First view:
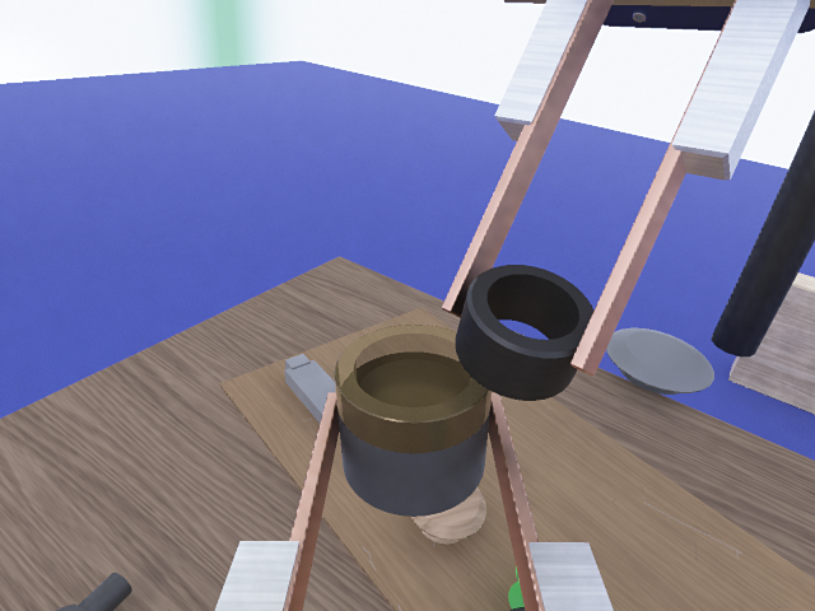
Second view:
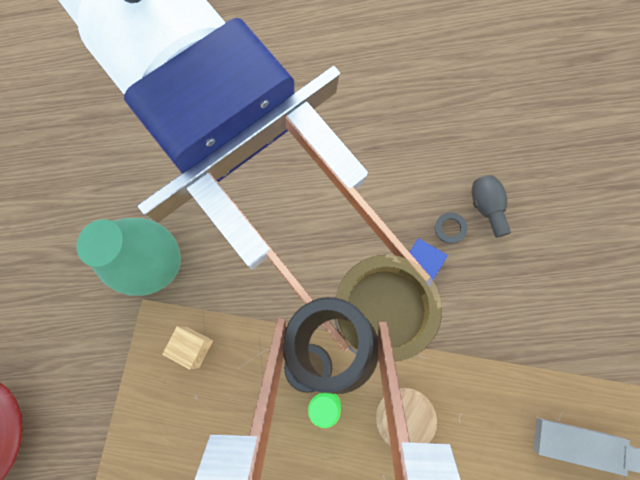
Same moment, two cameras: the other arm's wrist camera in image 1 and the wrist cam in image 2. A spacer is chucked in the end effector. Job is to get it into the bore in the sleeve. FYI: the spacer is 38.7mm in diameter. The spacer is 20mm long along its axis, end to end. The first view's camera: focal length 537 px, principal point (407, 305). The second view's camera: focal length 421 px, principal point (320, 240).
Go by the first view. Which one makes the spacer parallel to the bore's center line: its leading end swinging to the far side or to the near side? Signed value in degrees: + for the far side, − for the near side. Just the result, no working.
-12.3
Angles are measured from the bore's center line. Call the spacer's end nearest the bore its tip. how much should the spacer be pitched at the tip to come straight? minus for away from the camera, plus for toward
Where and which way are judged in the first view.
+12.3°
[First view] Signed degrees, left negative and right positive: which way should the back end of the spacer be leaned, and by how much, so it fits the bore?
-8.7°
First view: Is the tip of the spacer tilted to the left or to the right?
The tip is tilted to the left.
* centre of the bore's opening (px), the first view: (413, 366)
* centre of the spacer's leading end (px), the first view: (515, 350)
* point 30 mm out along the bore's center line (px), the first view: (413, 285)
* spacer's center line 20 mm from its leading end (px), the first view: (532, 305)
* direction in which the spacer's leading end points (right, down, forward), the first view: [-0.12, 0.71, 0.69]
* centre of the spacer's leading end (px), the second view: (337, 349)
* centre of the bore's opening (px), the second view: (388, 306)
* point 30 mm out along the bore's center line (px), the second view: (398, 296)
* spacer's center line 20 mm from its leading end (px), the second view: (325, 342)
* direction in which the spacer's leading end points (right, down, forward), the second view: [0.27, 0.36, 0.89]
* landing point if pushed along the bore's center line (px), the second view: (336, 349)
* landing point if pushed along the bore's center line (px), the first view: (513, 367)
